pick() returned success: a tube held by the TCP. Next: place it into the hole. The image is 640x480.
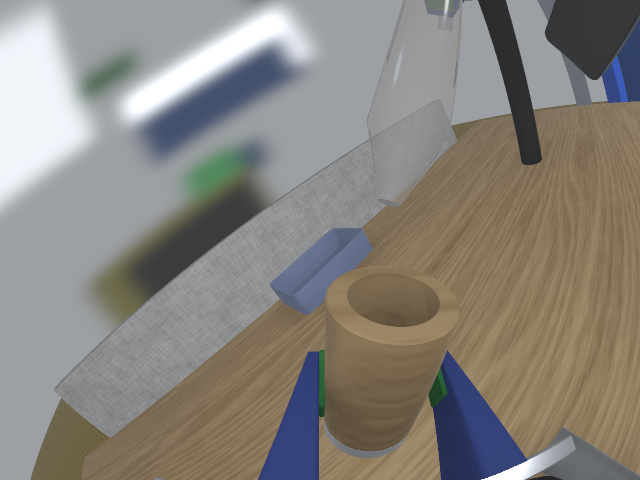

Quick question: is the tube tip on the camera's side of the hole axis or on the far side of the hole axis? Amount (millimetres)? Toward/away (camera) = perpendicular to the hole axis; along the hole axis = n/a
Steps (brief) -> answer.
Tip at (388, 202), hole at (394, 296)
Gap along the axis ≈ 21.0 mm
Pushed straight in, it lands at (378, 293)
Its miss has a component of 1.1 px away from the camera
Scale that way ≈ 2.38 px/mm
Offset = 1.1 / 2.38 = 0.5 mm
=> 0.5 mm to the far side
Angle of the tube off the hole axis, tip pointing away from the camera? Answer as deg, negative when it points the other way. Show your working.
If it were straight, the tube would be seen about 77° from end-on
It's seen about 103° from end-on
Its tail end leans 103 - 77 = 26° away from the camera, so its tip points towards the camera
=> -26
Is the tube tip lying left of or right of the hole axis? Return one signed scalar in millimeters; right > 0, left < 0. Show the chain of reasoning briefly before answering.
Tip at (388, 202), hole at (394, 296)
Gap along the axis ≈ 21.0 mm
Pushed straight in, it lands at (378, 293)
Its miss has a component of 15.4 px left
Scale that way ≈ 4.36 px/mm
Offset = 15.4 / 4.36 = 3.5 mm
=> -3.5
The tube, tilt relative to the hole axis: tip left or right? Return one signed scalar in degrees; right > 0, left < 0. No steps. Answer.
-11
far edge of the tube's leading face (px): (387, 205)
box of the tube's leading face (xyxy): [377, 198, 398, 206]
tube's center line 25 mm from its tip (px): (414, 100)
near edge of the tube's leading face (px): (388, 200)
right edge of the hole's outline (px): (439, 301)
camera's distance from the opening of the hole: 6.1 cm
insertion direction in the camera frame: [0.00, 0.93, 0.37]
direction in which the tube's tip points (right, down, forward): [-0.31, 0.95, -0.01]
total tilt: 29 degrees
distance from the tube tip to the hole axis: 3.6 mm
